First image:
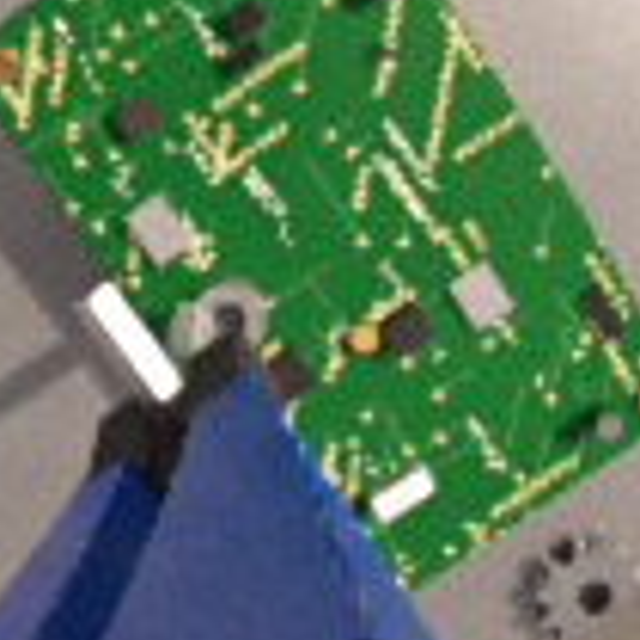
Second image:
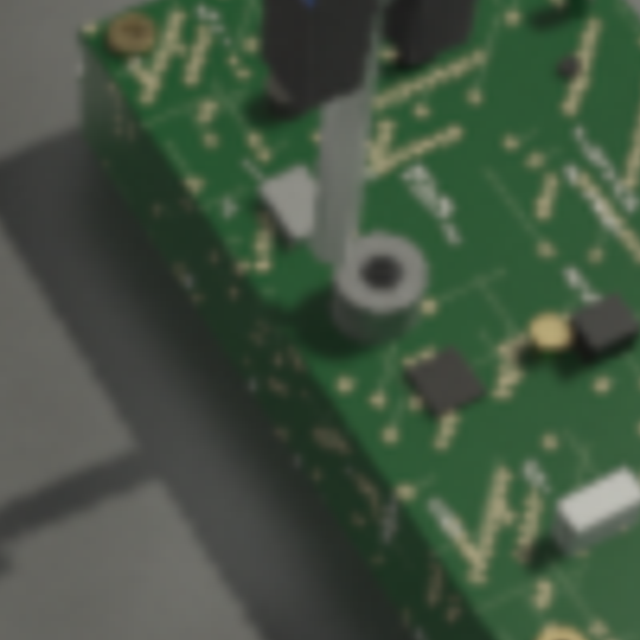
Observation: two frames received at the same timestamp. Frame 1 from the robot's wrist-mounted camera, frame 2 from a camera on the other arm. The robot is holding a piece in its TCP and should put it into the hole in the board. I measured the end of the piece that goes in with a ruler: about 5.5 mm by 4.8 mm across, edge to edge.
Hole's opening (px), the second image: [381, 271]
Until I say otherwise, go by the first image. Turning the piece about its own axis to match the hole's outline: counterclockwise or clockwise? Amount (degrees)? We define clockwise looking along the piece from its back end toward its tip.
Can't tell exactly from this view: probably between 21° clockwise and 19° counterclockwise. I'd look again from closer, or from another side.
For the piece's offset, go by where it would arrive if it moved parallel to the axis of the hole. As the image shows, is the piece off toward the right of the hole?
No
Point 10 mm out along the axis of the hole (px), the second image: [388, 223]
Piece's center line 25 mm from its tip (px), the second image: [346, 122]
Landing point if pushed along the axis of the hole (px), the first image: [188, 313]
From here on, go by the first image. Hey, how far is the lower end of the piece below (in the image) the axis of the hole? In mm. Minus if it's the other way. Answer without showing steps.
-1.1
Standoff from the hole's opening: 2.2 mm
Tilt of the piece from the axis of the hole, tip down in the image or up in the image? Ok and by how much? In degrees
0°
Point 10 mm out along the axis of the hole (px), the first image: [229, 336]
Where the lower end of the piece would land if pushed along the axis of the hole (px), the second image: [331, 259]
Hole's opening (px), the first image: [229, 320]
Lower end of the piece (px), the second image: [332, 249]
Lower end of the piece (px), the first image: [188, 317]
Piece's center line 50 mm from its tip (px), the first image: [177, 414]
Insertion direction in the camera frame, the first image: [-0.01, -0.28, 0.96]
